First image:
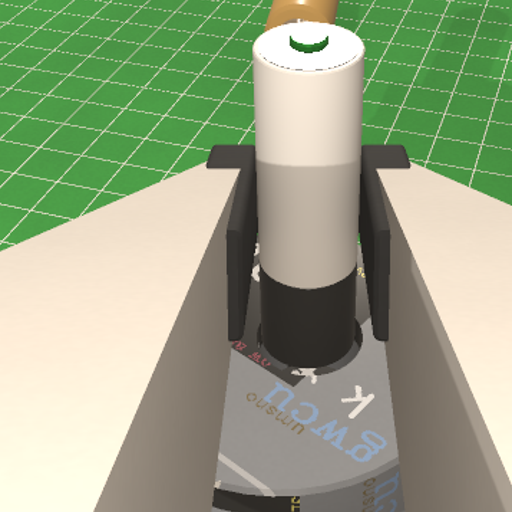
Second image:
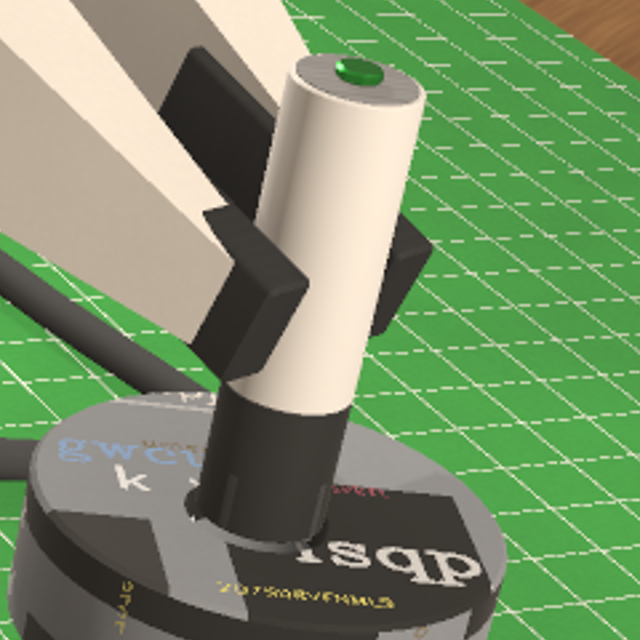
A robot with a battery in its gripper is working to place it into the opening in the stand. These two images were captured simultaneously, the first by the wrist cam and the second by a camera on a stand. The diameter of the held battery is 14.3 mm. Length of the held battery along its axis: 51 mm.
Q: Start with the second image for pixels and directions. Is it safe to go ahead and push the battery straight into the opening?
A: Yes. It's lined up and straight, so push it straight in.
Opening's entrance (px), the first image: [309, 335]
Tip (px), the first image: [308, 335]
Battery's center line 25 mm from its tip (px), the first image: [308, 203]
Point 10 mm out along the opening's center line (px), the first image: [309, 286]
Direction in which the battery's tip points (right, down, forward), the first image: [0.00, 0.86, 0.51]
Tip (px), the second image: [258, 513]
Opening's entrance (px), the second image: [257, 515]
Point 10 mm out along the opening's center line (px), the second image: [276, 434]
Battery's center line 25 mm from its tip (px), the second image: [306, 304]
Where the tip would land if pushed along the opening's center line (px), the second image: [258, 514]
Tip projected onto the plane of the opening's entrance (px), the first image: [308, 336]
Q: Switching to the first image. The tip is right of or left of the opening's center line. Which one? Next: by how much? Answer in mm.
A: 0 mm
